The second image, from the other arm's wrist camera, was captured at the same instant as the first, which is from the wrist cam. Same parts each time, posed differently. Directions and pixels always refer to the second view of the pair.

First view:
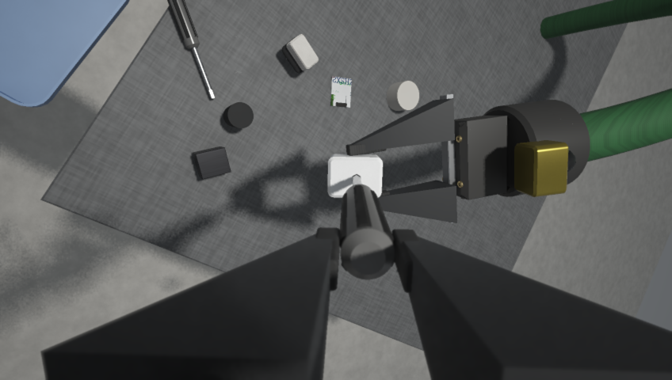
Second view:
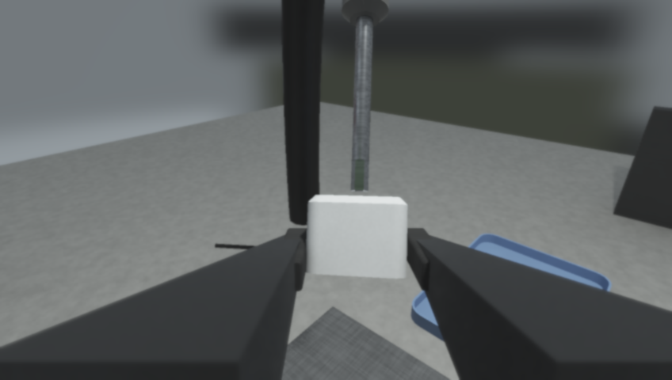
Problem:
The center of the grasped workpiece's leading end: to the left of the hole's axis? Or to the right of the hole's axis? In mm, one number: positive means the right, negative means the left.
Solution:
0.0
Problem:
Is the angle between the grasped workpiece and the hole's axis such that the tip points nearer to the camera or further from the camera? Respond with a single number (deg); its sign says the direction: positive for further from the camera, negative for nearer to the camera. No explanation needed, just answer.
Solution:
0
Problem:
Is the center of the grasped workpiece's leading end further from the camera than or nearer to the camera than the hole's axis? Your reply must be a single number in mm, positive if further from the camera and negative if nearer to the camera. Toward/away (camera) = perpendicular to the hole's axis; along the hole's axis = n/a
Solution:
0.0
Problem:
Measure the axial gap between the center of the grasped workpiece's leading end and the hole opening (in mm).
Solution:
2.7

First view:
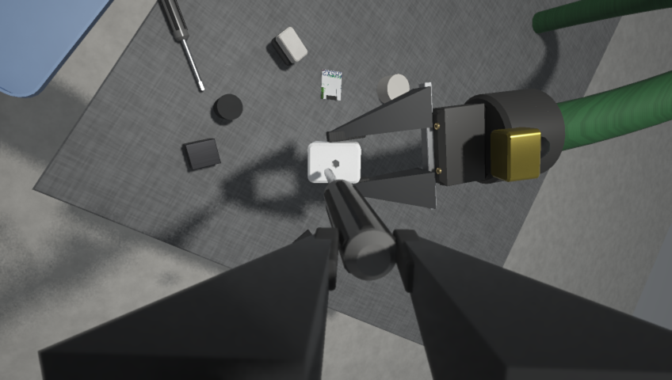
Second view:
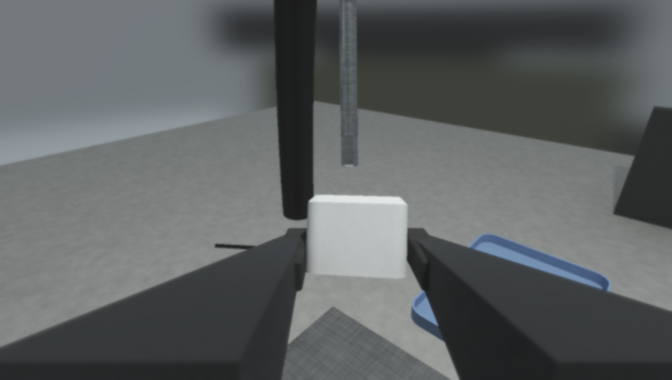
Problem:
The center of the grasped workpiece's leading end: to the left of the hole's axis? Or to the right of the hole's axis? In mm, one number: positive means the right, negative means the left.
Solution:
-3.5
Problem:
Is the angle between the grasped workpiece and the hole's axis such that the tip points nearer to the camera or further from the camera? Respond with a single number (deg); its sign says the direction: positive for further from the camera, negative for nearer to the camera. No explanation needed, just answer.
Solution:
9
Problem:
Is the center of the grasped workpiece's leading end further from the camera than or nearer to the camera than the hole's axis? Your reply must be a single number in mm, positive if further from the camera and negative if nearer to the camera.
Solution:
4.7
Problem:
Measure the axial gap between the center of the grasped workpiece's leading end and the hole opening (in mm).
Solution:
11.7

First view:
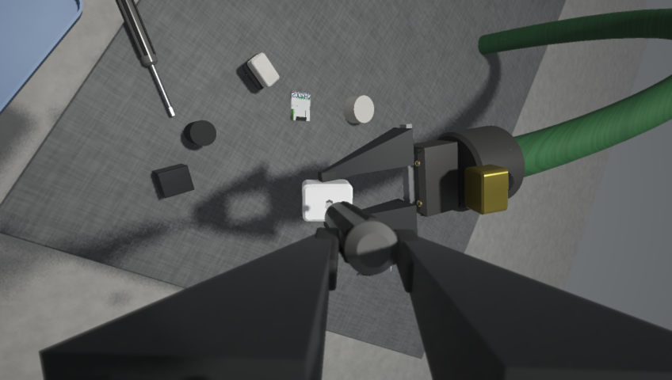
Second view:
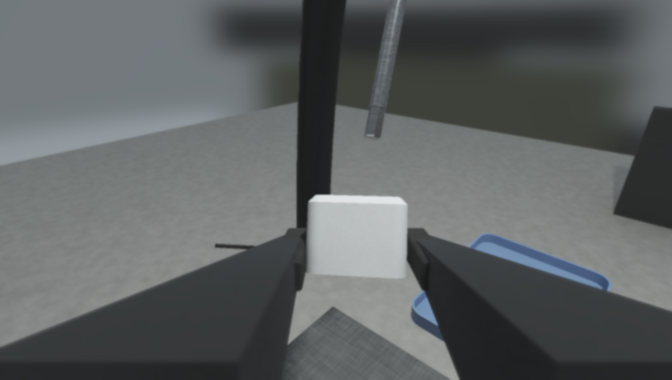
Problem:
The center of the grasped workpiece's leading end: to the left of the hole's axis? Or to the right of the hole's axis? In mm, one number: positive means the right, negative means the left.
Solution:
3.6
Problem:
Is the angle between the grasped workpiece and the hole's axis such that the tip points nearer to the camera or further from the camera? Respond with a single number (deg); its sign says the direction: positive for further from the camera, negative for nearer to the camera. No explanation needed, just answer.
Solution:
1
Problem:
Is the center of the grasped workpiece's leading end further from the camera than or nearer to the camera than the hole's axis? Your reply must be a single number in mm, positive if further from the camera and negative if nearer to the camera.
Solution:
2.1
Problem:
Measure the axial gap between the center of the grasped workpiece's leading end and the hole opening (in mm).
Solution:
20.9
